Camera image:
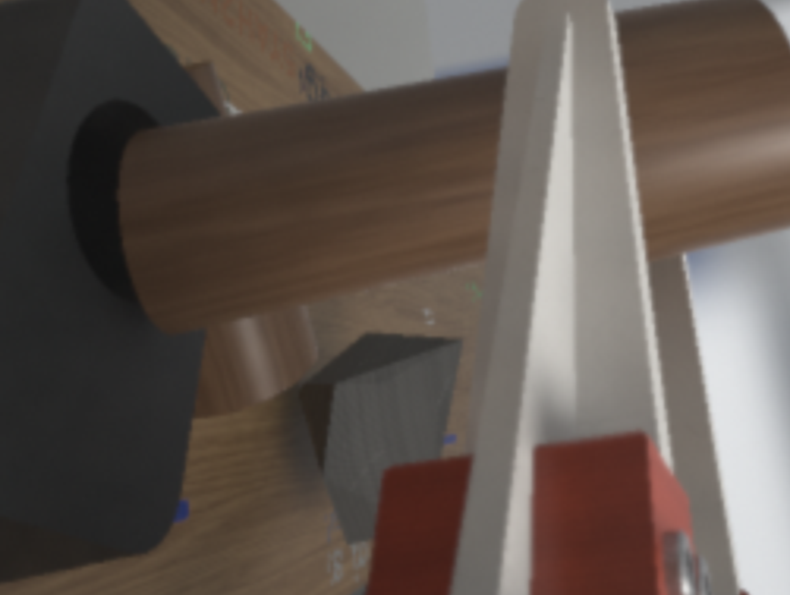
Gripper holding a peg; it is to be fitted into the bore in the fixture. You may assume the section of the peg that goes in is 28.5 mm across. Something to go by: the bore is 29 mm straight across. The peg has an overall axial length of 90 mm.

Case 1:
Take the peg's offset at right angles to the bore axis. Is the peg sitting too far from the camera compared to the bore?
No
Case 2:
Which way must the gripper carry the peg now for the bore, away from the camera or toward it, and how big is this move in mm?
Away from the camera, 2.1 mm.
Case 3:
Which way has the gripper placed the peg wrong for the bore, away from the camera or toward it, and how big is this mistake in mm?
Toward the camera, 2.1 mm.
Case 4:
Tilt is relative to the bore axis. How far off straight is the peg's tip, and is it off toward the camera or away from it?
11°, toward the camera
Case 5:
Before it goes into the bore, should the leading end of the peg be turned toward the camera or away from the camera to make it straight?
away
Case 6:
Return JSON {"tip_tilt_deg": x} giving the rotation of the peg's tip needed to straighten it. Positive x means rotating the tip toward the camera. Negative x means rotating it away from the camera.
{"tip_tilt_deg": -11}
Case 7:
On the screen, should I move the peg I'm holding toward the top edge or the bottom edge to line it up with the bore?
top
